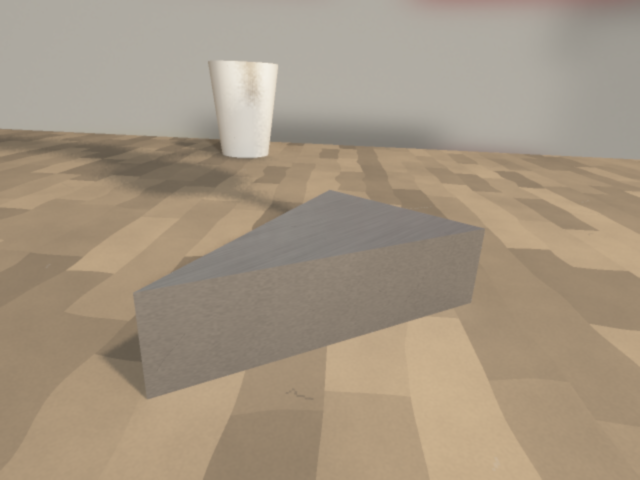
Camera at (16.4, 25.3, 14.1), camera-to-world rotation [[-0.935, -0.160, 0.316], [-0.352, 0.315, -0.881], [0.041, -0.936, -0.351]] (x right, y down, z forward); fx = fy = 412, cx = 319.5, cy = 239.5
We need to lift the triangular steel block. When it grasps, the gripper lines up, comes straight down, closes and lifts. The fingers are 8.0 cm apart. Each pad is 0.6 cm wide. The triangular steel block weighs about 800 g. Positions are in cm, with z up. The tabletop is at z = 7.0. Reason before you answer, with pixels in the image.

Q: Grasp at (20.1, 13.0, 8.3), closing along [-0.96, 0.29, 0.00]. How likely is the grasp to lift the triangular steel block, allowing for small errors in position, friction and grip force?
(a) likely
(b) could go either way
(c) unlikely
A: Open fingertips: (256, 240) and (452, 308)
Their height above the table: 1.3 cm
Way in: clear.
The fingers overlap it by 1.6 cm from their tips.
Width at the pads: 4.8 cm
Once gripped, the pads press on it about 20° from head-on.
Weight: about 800 g
Center of mass: (338, 264), 0.1 cm horizontally from the middle of where it's gripped
The pads can hold that.
Answer: a
